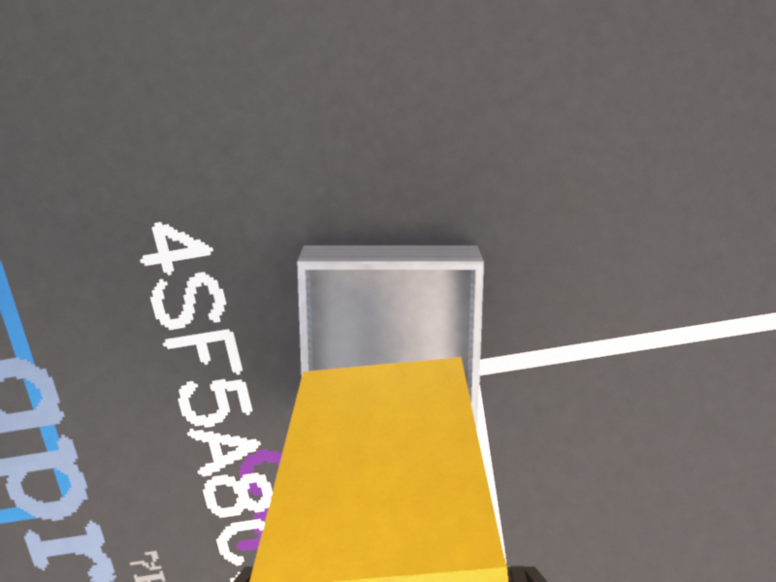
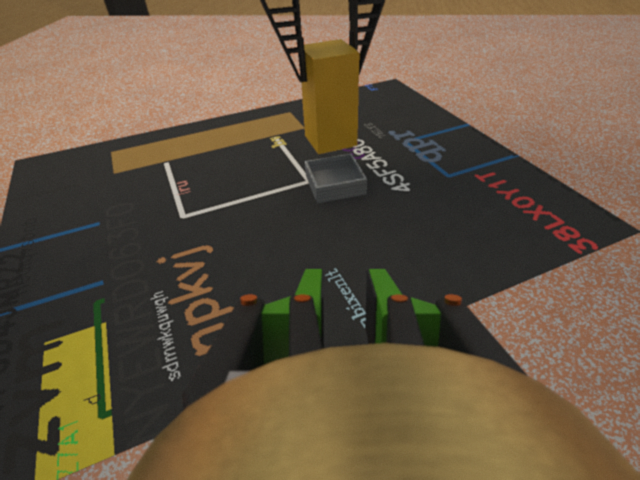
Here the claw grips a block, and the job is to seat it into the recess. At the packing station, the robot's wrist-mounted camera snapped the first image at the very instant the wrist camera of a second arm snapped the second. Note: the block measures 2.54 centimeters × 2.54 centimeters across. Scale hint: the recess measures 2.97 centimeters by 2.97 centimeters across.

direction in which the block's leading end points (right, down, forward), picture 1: [0.00, -0.30, 0.95]
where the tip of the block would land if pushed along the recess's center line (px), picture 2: (331, 162)
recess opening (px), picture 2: (334, 169)

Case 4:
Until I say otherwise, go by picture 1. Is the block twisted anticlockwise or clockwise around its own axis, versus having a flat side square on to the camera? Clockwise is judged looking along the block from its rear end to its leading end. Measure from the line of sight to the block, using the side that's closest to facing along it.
anticlockwise
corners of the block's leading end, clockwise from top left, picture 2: (305, 135), (341, 128), (357, 146), (318, 154)
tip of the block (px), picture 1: (389, 435)

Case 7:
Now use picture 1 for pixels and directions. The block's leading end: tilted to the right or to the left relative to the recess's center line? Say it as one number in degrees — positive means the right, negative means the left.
0
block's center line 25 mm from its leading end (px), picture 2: (329, 101)
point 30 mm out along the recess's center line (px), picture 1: (390, 425)

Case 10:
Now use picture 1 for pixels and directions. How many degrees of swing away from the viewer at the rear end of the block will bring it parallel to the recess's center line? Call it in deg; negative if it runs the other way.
0

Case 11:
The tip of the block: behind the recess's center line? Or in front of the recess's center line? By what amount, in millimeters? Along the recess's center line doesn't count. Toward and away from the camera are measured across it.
behind, 9 mm

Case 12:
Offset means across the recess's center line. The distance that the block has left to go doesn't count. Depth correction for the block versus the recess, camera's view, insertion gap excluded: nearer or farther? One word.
nearer
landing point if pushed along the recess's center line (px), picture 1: (389, 395)
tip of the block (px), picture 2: (330, 140)
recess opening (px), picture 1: (390, 349)
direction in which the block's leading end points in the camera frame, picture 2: [0.03, 0.73, 0.69]

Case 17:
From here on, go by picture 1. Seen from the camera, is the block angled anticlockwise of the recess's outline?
Yes

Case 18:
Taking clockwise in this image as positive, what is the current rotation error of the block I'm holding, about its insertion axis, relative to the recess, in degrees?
-6°

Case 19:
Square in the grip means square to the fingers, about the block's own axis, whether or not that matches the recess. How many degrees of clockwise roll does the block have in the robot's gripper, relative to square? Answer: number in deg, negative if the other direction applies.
-6
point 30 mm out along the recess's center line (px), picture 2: (333, 125)

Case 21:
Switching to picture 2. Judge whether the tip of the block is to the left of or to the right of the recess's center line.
left
